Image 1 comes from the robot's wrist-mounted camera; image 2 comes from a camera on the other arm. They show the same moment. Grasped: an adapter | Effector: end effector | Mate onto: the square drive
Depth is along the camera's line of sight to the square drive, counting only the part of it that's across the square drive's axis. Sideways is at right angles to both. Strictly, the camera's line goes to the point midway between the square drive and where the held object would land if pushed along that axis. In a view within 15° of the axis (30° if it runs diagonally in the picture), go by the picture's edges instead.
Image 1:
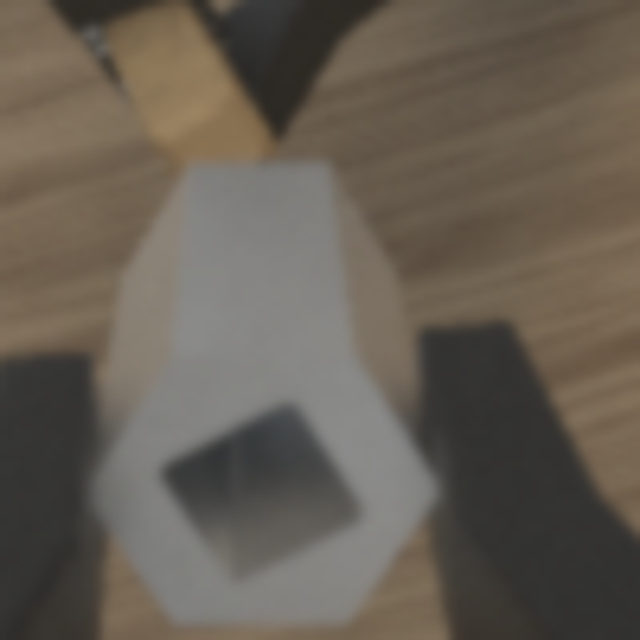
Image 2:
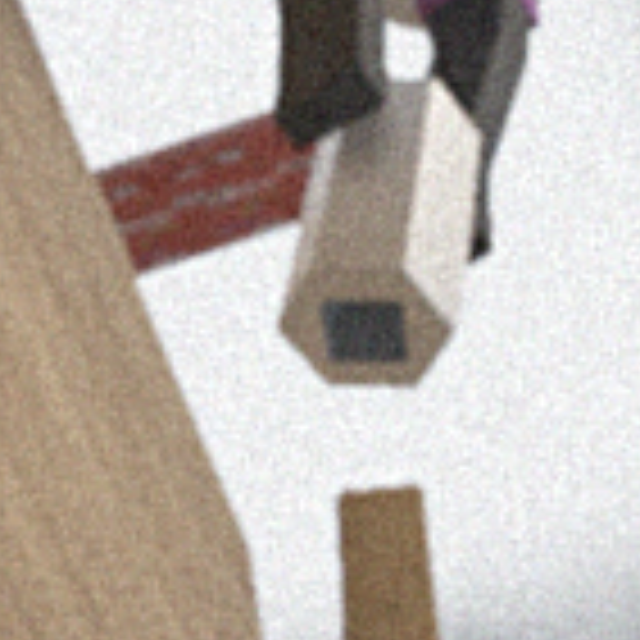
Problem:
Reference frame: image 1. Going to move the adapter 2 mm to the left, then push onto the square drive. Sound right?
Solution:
No. That move goes the wrong way. Tilt the adapter's rear end 8.4 degrees to the right and 9.2 degrees away from the viewer, pivoting on its leading end. Twist it 2.6 degrees anticlockwise, as seen from its rear end. Shift the adapter 2 mm to the right. Then guide it straight on.
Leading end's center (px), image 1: [259, 273]
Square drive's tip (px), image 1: [217, 150]
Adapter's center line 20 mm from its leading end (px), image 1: [260, 368]
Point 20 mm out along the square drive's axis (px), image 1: [261, 234]
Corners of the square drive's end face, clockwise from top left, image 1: [159, 142], [229, 95], [273, 157], [204, 204]
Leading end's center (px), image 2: [364, 332]
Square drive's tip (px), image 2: [380, 502]
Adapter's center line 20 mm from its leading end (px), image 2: [383, 227]
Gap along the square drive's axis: 25 mm
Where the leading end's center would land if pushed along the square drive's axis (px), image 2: [379, 512]
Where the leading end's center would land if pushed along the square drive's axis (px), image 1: [203, 162]
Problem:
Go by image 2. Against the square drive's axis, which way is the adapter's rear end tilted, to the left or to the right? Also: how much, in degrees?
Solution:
10.2 degrees right
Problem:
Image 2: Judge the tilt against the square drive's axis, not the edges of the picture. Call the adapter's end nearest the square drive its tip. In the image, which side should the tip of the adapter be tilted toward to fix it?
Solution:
Right
